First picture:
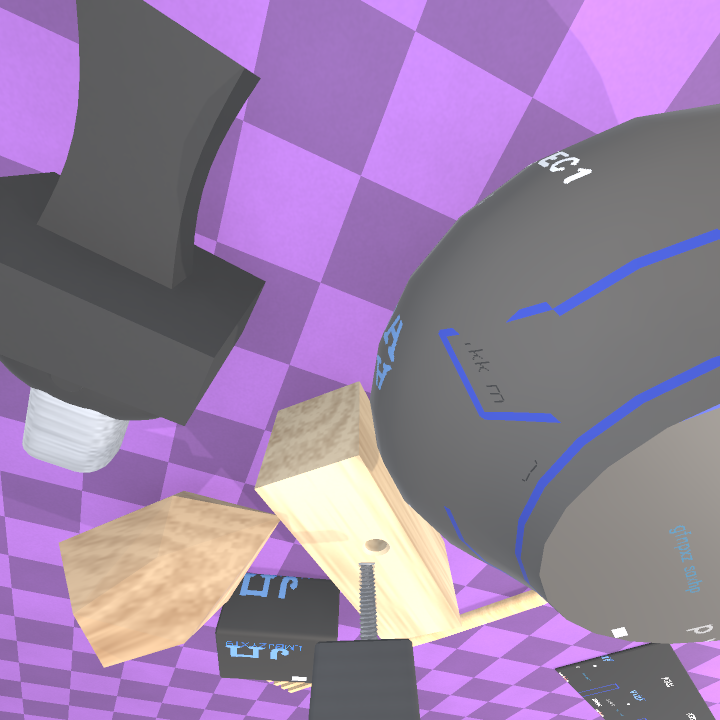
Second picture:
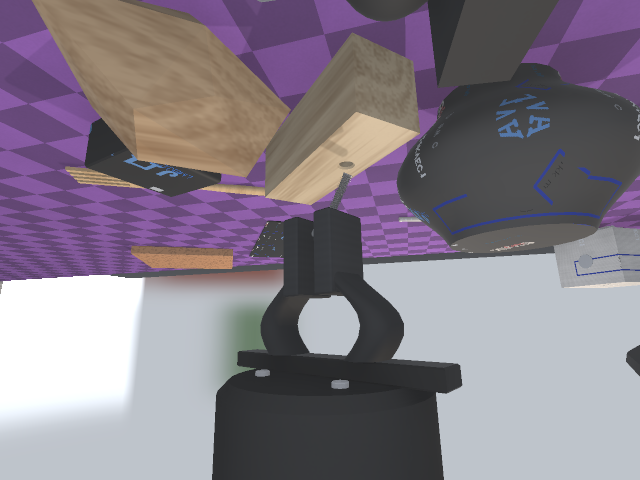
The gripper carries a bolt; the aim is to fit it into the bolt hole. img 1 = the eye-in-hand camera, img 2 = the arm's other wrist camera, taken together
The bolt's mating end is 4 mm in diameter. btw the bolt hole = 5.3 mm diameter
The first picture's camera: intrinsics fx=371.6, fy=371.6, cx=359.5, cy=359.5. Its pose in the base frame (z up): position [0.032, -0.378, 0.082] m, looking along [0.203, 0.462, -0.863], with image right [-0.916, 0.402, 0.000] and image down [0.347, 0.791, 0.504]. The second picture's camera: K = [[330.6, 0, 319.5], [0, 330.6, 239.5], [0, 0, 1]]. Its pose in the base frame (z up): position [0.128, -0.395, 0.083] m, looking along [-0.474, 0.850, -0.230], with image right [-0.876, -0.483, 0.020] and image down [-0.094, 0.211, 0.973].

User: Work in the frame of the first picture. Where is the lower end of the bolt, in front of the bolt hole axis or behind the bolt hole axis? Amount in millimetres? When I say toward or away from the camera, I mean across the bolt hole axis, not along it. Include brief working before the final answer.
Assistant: The first picture: tip at (366, 562), bolt hole at (375, 547)
The second picture: tip at (347, 174), bolt hole at (346, 165)
Let g be the gap along the axis, d the offset away from the first picture's camera, and s the offset to the right in the first picture
s ≈ -2.3 mm
In the first picture it looks 3.0 mm out along the axis: 0.84 g + 0.54 d + 0.01 s = 3.0
In the second picture it looks 0.6 mm across the axis (right is positive): -0.83 d + 0.56 s = 0.6
Solving: g = 5.1 mm, d = -2.3 mm
Final answer: 2.3 mm in front

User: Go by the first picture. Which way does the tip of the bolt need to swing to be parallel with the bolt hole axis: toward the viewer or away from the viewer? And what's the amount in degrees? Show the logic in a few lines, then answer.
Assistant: If it were straight, the bolt would be seen about 59° from end-on
It's seen about 91° from end-on
Its tail end leans 91 - 59 = 32° away from the viewer, so its tip points toward the viewer
Final answer: 32 degrees away

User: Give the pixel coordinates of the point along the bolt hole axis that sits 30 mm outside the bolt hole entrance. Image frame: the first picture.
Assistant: (382, 711)

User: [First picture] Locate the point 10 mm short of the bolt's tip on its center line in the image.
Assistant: (368, 615)

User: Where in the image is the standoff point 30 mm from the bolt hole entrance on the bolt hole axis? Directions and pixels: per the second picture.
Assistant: (349, 242)

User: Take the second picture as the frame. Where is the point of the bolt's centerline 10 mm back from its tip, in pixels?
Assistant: (337, 199)

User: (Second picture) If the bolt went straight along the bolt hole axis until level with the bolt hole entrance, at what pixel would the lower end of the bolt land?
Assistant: (347, 161)

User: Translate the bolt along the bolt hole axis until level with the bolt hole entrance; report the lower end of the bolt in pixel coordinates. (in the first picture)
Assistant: (366, 542)

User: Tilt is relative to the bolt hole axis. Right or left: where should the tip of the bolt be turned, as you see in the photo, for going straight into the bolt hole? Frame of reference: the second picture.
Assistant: left

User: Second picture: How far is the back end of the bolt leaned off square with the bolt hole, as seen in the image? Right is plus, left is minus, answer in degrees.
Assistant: -26°
